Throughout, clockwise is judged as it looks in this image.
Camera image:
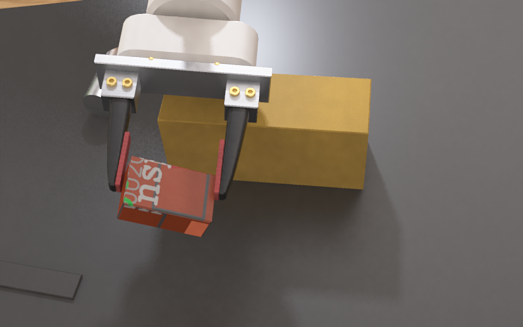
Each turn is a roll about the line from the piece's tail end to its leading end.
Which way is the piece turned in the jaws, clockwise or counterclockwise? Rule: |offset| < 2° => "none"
Clockwise
